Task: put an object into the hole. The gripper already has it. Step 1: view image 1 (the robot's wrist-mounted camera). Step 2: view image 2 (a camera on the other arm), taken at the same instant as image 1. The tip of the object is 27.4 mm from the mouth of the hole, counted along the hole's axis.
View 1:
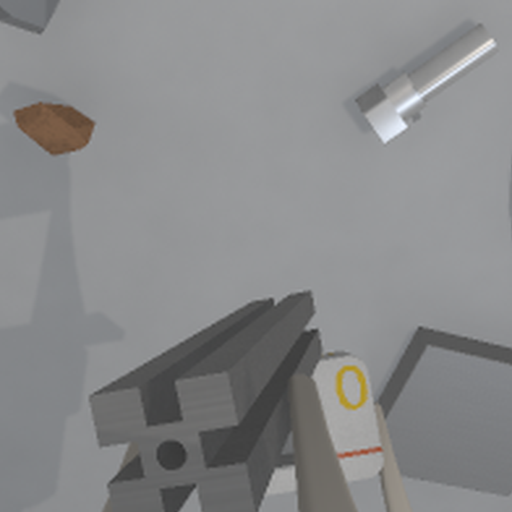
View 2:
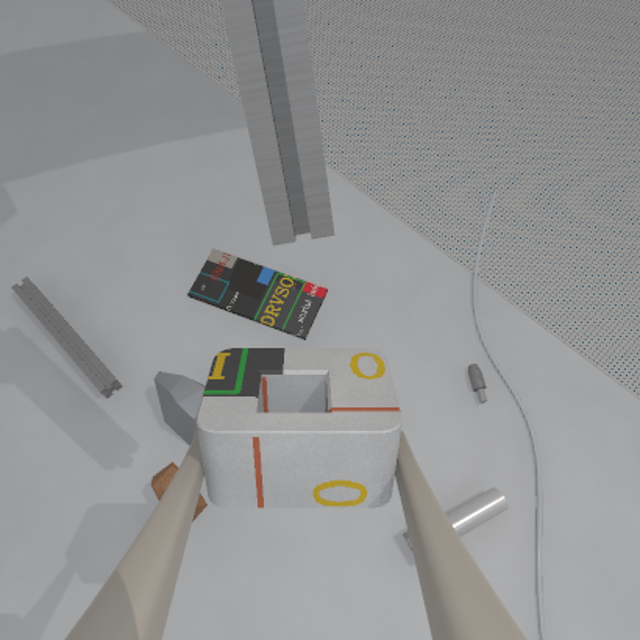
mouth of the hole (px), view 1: [292, 436]
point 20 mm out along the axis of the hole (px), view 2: [291, 311]
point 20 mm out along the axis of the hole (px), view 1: [297, 448]
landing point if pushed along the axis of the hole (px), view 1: [281, 324]
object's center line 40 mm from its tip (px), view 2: [270, 36]
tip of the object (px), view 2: [303, 229]
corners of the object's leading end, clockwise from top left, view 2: [274, 223], [330, 213], [334, 235], [272, 245]

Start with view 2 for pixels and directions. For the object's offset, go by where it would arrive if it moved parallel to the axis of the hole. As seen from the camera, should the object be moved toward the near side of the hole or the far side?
near

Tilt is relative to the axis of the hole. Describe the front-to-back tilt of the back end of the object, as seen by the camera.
Leaning toward the camera
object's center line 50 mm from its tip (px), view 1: [261, 354]
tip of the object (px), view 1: [286, 326]
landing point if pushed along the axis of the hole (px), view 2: [303, 326]
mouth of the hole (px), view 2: [293, 390]

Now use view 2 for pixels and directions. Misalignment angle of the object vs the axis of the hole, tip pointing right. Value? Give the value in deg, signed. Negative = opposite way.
9.4
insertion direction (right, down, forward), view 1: [0.03, -0.01, 1.00]

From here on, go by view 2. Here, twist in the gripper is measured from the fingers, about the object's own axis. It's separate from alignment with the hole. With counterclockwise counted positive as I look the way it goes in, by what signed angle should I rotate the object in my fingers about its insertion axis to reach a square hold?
-11.2°

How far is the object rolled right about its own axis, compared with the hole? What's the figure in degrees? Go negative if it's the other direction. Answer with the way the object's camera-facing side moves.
1.0
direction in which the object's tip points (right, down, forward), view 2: [0.16, 0.77, 0.62]

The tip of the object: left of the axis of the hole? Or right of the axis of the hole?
right

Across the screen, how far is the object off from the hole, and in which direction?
2.8 mm to the right

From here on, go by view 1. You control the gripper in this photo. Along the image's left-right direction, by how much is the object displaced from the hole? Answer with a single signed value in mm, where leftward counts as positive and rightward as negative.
+3.2 mm

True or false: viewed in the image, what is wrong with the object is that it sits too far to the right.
False
